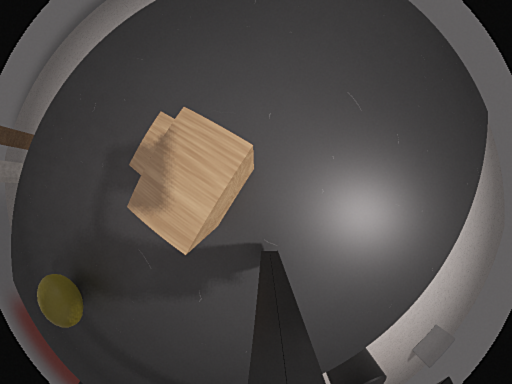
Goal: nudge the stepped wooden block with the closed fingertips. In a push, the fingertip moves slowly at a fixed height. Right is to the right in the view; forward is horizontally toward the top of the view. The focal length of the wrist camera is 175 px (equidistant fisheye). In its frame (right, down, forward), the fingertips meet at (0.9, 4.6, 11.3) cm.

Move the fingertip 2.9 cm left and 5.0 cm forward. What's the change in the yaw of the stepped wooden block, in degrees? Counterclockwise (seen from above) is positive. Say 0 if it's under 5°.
13

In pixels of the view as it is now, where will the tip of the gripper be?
(225, 185)
